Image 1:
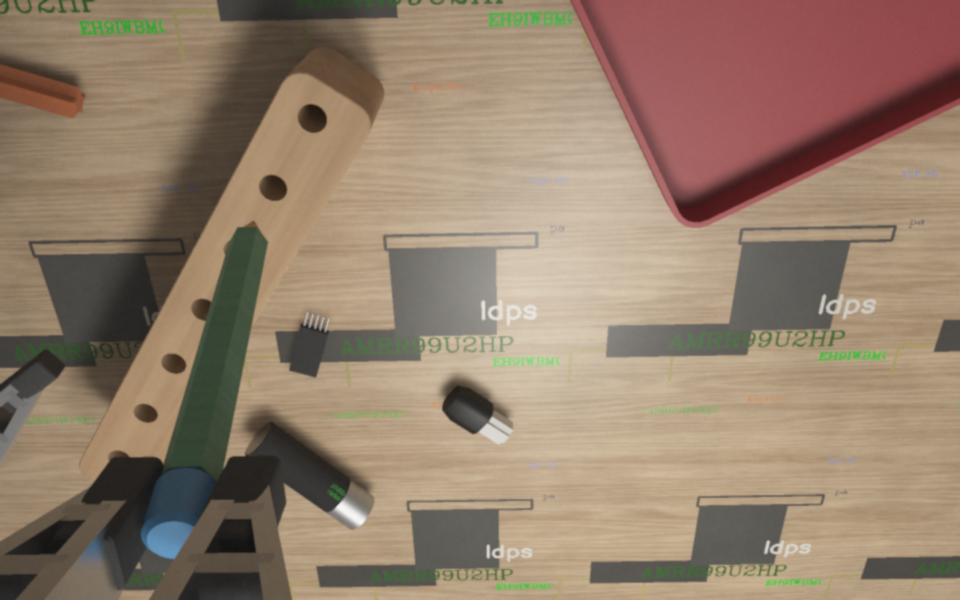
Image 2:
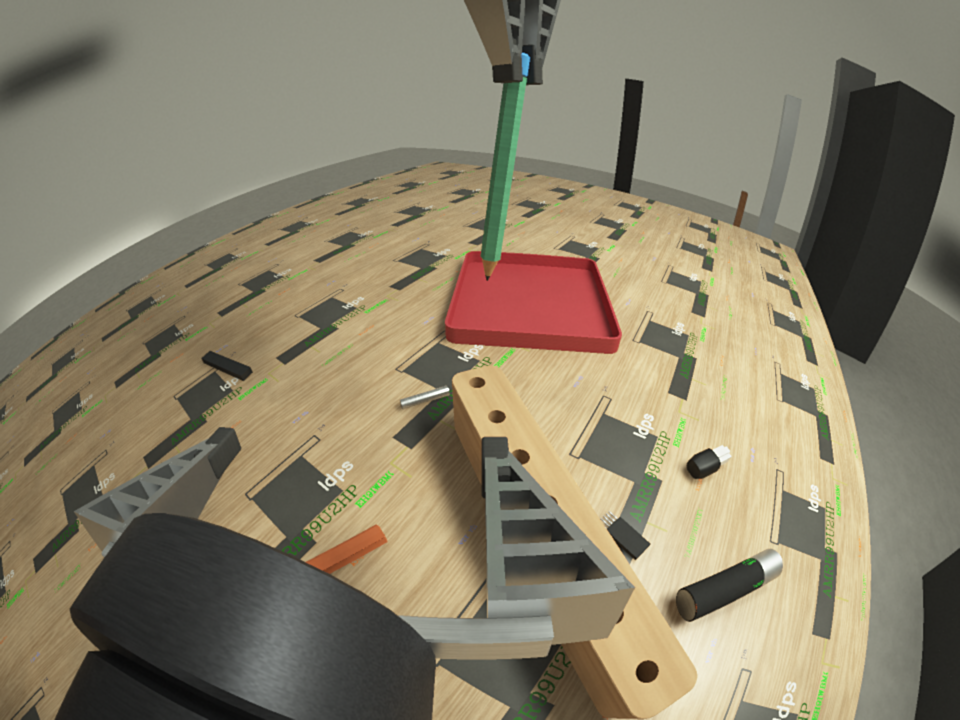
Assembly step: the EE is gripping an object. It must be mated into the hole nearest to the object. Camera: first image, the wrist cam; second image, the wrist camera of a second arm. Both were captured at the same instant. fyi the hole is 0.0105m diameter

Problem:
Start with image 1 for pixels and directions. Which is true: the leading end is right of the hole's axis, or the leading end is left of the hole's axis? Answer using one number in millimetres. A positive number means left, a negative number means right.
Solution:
2.6
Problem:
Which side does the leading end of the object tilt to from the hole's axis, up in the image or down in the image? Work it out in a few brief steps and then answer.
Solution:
Leading end at [253, 222]
50 mm back along its center line: [229, 320]
If it were straight, that would be at [193, 314]
The difference has a component of 6.9 px down in the image
At about 4.06 px/mm, that's 6.9 / 4.06 = 1.7 mm
Its tail end leans asin(1.7 / 50) = 2° that way, so its leading end points up in the image
Answer: up
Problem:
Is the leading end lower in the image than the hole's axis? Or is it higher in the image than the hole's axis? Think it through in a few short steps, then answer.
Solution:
Leading end at [253, 222], hole at [312, 118]
Gap along the axis ≈ 75.4 mm
Pushed straight in, it lands at [307, 139]
Its miss has a component of 21.1 px down in the image
Scale that way ≈ 2.77 px/mm
Offset = 21.1 / 2.77 = 7.6 mm
Answer: lower
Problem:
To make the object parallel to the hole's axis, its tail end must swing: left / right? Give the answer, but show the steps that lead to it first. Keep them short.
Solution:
Leading end at [253, 222]
50 mm back along its center line: [229, 320]
If it were straight, that would be at [193, 314]
The difference has a component of 33.6 px right
At about 4.62 px/mm, that's 33.6 / 4.62 = 7.3 mm
Its tail end leans asin(7.3 / 50) = 8° that way, so its leading end points left
Answer: left
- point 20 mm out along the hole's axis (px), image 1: [300, 135]
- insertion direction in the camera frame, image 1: [0.00, -0.49, 0.87]
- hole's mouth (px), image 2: [477, 382]
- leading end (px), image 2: [487, 280]
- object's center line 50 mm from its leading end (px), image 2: [500, 182]
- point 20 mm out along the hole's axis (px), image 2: [477, 357]
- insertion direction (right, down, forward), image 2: [-0.01, 0.77, 0.63]
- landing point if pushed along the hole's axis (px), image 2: [484, 389]
